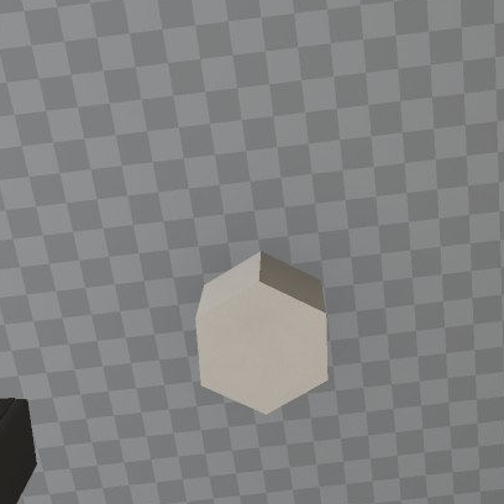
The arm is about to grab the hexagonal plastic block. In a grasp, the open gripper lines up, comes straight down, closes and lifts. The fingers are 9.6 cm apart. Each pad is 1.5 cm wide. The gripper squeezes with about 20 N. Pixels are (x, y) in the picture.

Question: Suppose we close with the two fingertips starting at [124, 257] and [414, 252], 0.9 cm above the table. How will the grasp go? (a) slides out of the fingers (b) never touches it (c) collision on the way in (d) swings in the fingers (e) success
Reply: a
